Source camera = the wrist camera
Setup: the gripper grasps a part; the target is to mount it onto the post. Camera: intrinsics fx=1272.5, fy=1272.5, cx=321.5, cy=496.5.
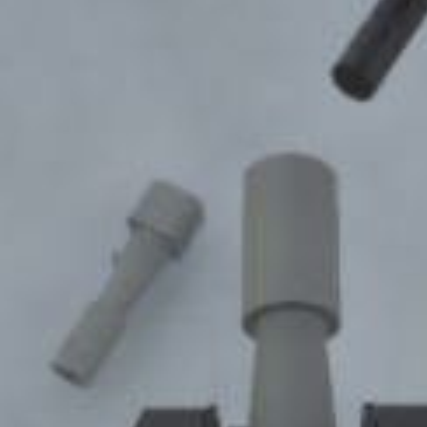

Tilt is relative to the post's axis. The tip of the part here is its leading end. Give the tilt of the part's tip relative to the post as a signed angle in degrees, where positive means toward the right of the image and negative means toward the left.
-28°

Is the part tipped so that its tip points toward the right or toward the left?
Its tip points toward the left.

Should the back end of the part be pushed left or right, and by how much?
Left, 28°

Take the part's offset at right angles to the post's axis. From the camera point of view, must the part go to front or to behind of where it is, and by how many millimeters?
To front, 2.8 mm

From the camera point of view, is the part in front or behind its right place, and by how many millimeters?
Behind, 2.8 mm
